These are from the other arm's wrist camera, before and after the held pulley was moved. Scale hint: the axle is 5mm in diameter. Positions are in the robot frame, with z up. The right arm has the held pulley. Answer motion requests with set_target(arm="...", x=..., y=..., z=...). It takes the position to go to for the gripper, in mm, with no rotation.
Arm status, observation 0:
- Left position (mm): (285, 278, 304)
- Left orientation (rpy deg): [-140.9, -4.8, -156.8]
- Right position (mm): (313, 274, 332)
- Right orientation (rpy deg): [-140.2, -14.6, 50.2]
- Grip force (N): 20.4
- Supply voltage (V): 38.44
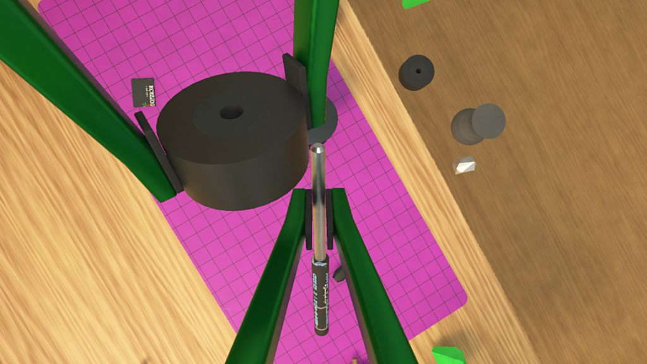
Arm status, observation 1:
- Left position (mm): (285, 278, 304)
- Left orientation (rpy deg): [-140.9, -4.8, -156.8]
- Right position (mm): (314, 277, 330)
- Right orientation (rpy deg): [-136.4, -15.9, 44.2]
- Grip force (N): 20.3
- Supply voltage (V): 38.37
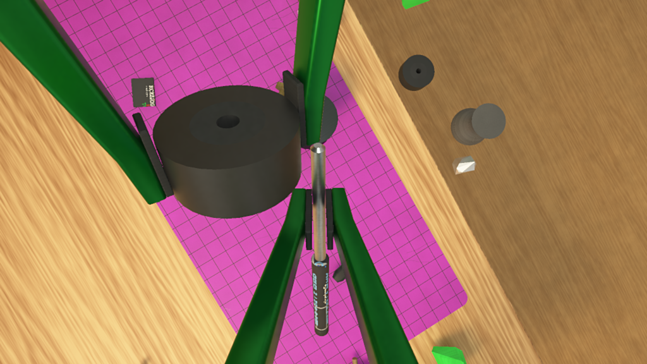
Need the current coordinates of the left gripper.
(285, 278, 304)
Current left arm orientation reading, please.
[-140.9, -4.8, -156.8]
